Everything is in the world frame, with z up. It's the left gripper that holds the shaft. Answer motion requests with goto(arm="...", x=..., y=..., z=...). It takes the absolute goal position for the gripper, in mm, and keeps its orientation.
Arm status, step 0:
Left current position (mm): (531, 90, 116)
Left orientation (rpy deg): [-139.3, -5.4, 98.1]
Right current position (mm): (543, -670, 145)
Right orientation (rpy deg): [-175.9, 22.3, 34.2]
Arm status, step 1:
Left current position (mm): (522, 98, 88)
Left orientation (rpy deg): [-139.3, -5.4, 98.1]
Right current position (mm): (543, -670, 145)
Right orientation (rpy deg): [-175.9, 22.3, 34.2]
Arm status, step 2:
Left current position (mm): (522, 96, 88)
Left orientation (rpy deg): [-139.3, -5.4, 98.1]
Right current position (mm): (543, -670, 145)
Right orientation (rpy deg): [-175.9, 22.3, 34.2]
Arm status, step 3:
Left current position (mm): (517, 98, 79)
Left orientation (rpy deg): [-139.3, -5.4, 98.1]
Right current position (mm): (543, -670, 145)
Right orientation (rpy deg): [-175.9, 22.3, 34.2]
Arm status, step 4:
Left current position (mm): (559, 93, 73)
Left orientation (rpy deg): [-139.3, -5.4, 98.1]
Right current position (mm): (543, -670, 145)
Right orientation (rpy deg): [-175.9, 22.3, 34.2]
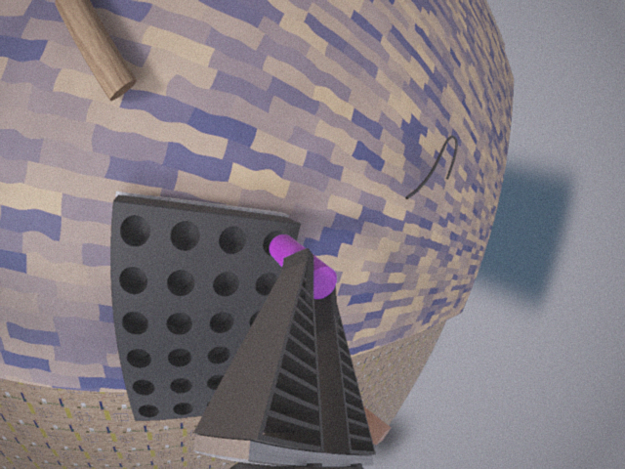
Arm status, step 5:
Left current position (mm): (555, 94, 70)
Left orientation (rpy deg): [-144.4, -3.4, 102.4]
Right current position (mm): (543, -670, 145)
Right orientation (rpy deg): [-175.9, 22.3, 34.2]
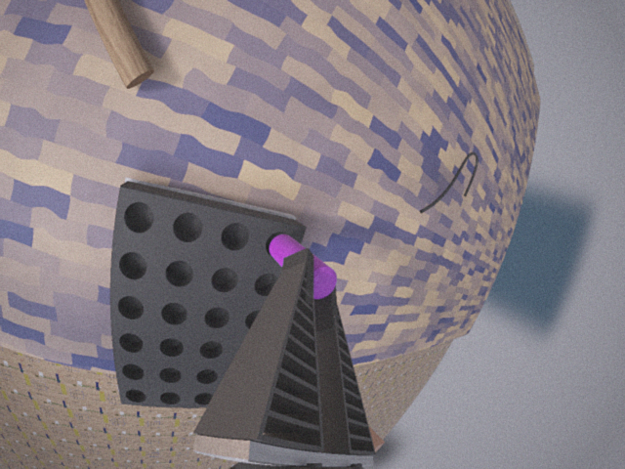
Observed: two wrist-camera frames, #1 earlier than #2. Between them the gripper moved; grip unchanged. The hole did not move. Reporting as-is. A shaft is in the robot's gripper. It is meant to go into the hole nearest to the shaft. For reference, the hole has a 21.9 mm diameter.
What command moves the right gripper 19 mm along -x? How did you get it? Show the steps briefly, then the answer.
Now at (543, -670, 145)
Move by (-19, 0, 0)
x: 543 - 19 = 524
y: -670 + 0 = -670
z: 145 + 0 = 145
Final answer: goto(arm="right", x=524, y=-670, z=145)
